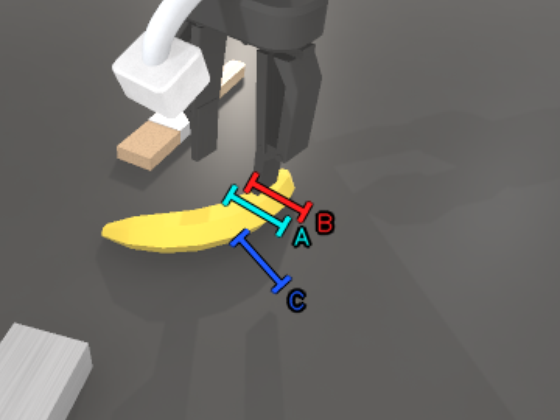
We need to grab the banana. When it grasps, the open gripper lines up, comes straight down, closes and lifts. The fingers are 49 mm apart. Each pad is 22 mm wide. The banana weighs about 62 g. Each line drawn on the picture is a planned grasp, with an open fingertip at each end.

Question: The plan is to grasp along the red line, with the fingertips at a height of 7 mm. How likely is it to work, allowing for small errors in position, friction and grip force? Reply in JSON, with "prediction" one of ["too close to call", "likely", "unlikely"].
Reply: {"prediction": "likely"}
